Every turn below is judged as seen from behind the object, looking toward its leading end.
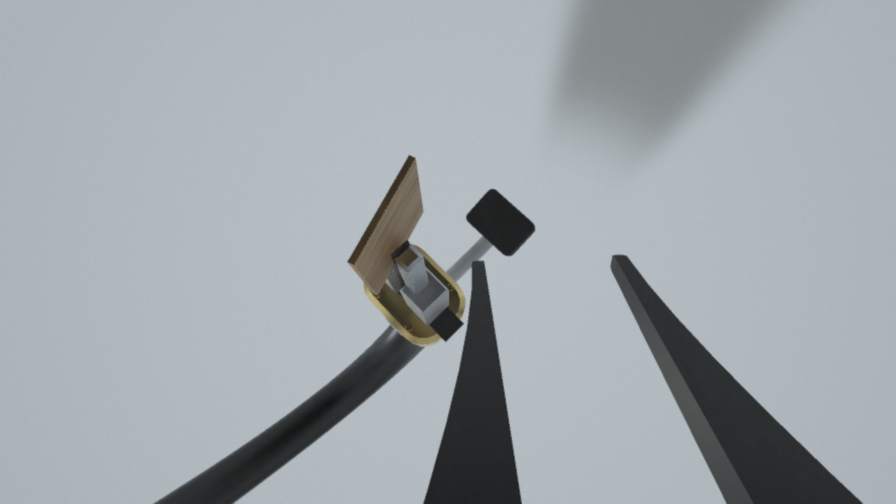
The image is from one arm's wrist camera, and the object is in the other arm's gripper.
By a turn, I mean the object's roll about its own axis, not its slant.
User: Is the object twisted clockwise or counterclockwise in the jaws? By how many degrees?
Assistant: Clockwise, 19 degrees
